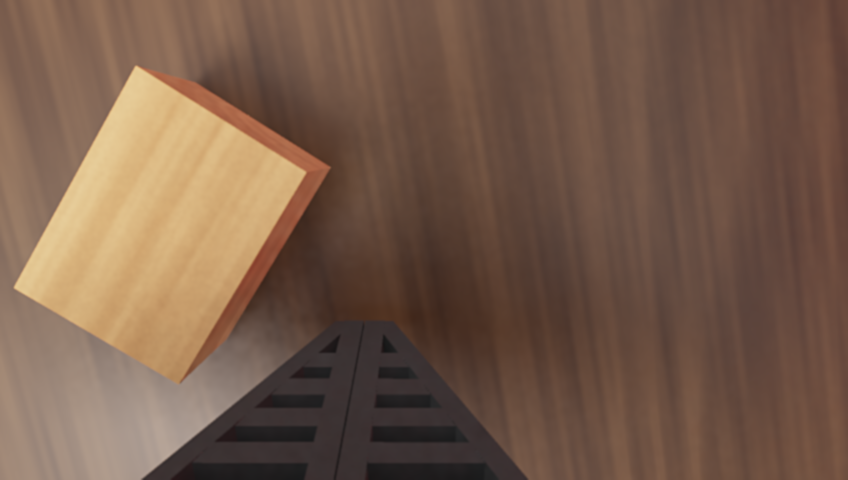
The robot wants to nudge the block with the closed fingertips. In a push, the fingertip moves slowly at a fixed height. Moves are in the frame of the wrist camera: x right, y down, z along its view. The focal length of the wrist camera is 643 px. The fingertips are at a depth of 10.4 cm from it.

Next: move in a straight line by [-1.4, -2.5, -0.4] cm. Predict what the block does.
It slides, and turns counterclockwise by about 25° (seen from above).
